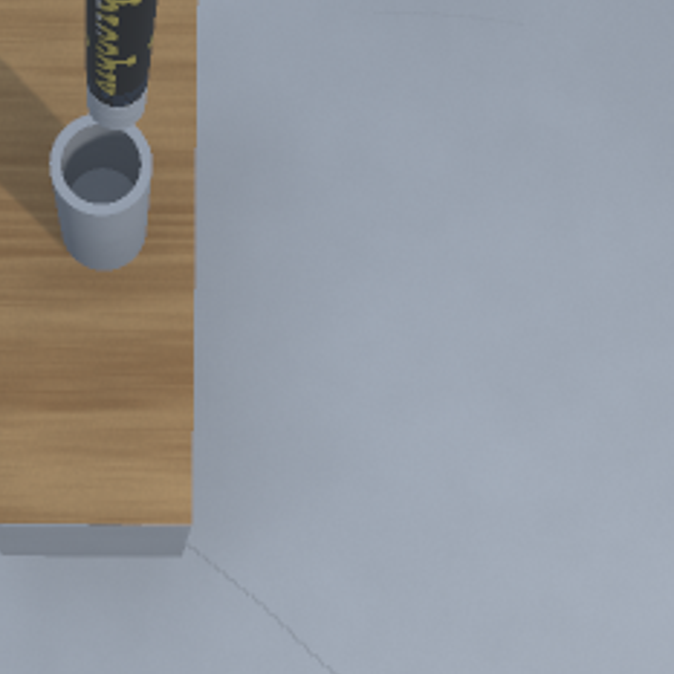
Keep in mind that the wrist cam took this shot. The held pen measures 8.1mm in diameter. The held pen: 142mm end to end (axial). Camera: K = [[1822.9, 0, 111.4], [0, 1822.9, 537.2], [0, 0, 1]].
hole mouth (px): (101, 164)
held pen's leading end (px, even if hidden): (116, 102)
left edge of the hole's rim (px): (60, 164)
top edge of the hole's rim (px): (101, 124)
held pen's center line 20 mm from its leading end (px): (117, 64)
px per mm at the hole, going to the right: 6.5
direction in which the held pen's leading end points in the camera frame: [-0.01, 0.00, 1.00]
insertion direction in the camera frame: [0.00, 0.00, 1.00]
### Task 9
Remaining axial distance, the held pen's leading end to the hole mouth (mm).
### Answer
Hard to tell when looking along the axis: about 5 to 34 mm. A side view would settle it.
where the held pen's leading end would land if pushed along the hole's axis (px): (116, 150)
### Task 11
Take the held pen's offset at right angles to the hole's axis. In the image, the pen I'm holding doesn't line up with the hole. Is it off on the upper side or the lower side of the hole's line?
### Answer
upper
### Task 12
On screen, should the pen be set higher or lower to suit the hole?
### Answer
lower
